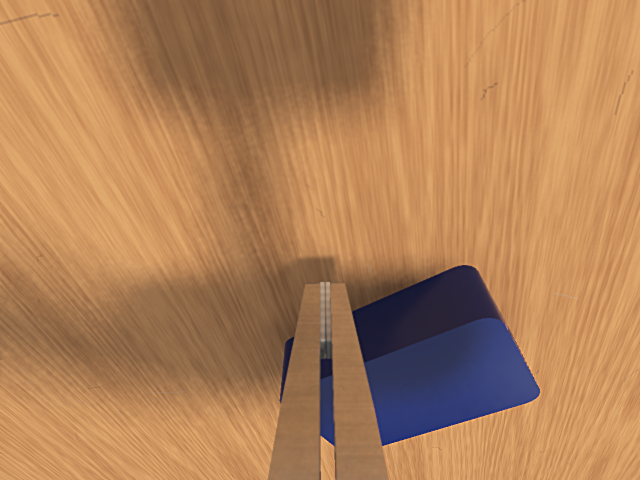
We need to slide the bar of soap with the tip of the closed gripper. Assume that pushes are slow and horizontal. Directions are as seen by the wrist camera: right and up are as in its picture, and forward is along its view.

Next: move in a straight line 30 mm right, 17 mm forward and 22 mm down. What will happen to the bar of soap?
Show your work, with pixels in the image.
The push goes from (325, 290) to (415, 351).
In the image, it goes mostly right.
The center of mass is at (402, 369). Projected to the push's height, it's at (404, 377).
The push's line passes above the center of mass.
Pushing right, above the center of mass, turns it clockwise.
Answer: It slides, and turns clockwise by about 20° (seen from above).

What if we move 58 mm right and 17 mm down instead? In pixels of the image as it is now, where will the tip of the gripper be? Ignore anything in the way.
(525, 349)
